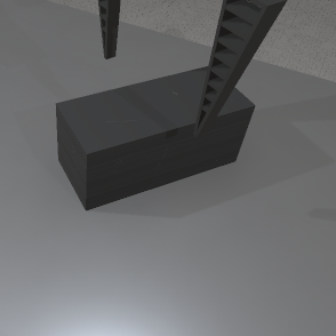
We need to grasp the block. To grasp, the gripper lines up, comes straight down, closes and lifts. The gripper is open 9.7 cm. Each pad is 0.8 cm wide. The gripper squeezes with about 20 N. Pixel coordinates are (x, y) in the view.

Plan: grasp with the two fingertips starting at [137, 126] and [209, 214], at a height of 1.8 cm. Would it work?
No
